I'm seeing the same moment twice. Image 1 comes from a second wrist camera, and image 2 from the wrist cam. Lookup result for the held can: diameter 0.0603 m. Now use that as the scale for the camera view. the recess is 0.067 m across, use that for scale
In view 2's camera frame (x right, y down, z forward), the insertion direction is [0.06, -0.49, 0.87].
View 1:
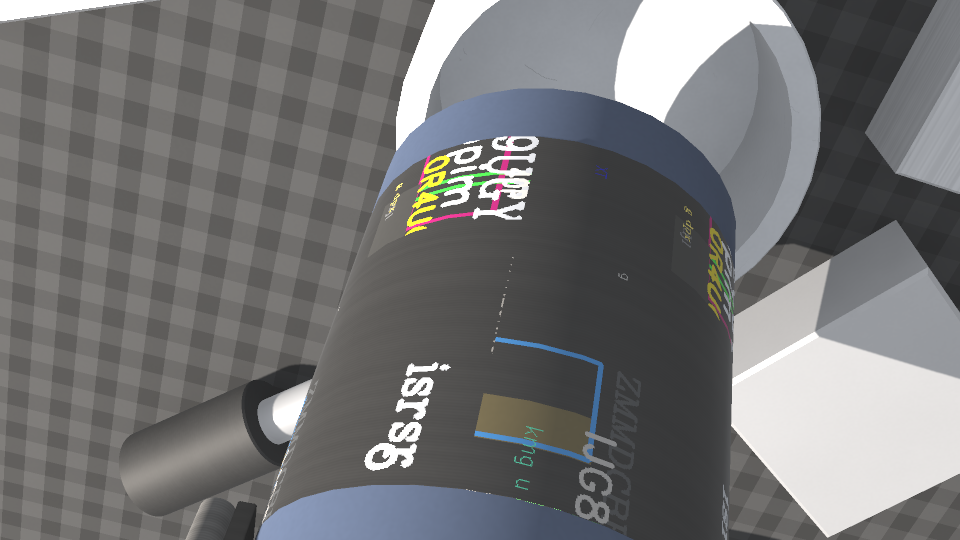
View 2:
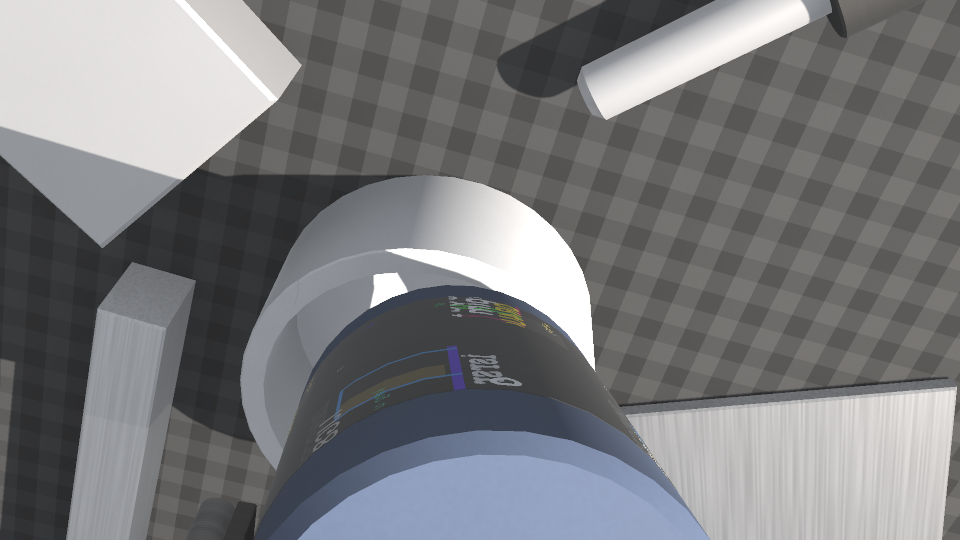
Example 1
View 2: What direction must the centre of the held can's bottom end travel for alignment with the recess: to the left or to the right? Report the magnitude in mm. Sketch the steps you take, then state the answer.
Leading end at [451, 432], recess at [417, 406]
Gap along the axis ≈ 16.4 mm
Pushed straight in, it lands at [458, 383]
Its miss has a component of 36.4 px to the right
Scale that way ≈ 4.68 px/mm
Offset = 36.4 / 4.68 = 7.8 mm
Final answer: 7.8 mm left
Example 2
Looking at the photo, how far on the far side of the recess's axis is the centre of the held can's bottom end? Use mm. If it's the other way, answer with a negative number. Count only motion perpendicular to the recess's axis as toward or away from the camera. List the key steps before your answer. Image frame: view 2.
View 2: leading end at [451, 432], recess at [417, 406]
View 1: leading end at [556, 220], recess at [605, 149]
Let g be the gap along the axis, d the offset away from view 2's camera, and s the offset to the right in view 2
s ≈ 7.8 mm
In view 2 it looks 3.8 mm out along the axis: 0.62 g + 0.79 d - 0.02 s = 3.8
In view 1 it looks 10.8 mm out along the axis: 0.39 g - 0.87 d - 0.3 s = 10.8
Solving: g = 16.3 mm, d = -7.8 mm
Final answer: -7.8
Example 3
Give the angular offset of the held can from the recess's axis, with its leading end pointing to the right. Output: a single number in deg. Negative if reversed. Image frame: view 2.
-5
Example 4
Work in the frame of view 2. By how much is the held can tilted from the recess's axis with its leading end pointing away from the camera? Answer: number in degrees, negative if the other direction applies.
20
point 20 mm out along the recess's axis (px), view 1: [611, 196]
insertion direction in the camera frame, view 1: [0.06, -0.49, 0.87]
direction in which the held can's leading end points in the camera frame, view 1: [0.18, -0.75, 0.64]
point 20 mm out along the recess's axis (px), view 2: [406, 468]
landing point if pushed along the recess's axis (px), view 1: [555, 180]
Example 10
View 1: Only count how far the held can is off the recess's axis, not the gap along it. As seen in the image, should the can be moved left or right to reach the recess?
Right
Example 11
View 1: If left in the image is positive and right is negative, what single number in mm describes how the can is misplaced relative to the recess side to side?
+9.6 mm
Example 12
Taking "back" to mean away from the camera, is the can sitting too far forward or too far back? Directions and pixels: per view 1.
too far back
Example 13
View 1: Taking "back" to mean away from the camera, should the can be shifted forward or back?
forward
